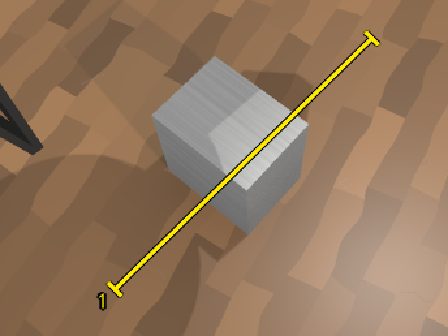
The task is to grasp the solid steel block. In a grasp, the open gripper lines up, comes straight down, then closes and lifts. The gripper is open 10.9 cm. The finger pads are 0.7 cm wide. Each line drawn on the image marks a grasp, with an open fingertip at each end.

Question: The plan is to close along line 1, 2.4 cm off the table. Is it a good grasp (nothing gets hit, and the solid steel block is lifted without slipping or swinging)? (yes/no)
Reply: yes
